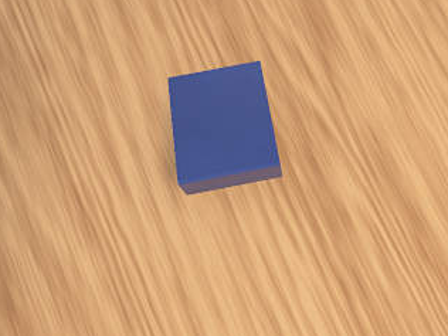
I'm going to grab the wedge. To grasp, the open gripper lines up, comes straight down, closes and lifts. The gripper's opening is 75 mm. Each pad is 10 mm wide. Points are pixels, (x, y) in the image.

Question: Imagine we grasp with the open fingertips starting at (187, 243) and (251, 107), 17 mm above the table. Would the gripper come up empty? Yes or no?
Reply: Yes
